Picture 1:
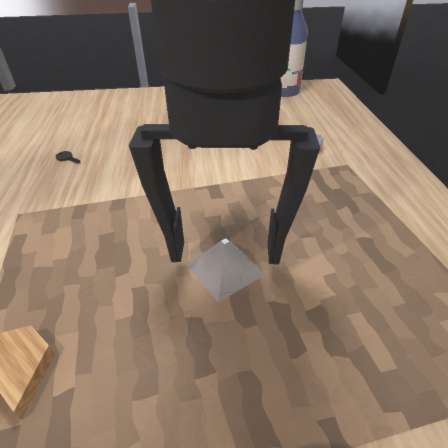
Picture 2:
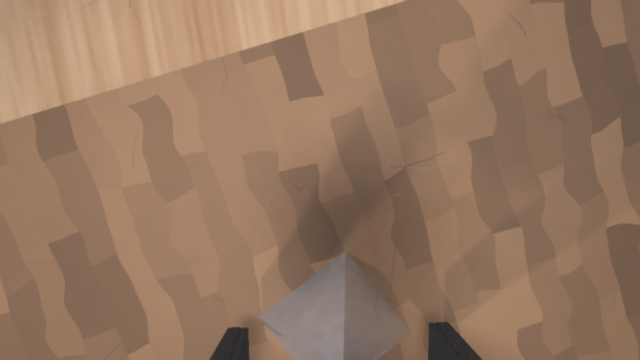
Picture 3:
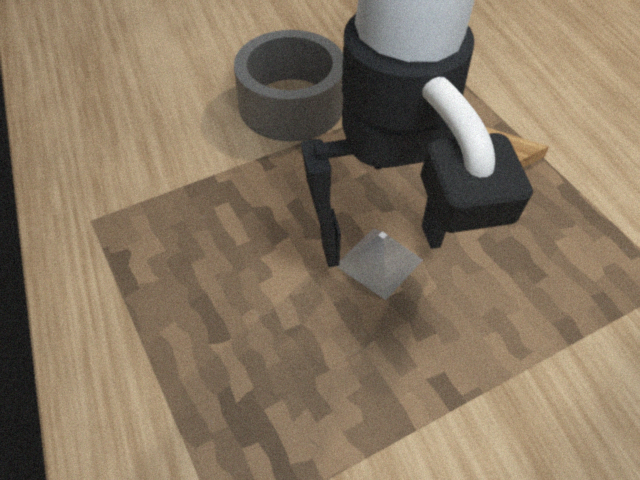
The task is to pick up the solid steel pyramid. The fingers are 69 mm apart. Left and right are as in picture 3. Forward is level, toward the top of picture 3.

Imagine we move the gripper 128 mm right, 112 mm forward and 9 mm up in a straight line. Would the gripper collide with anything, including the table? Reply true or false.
true
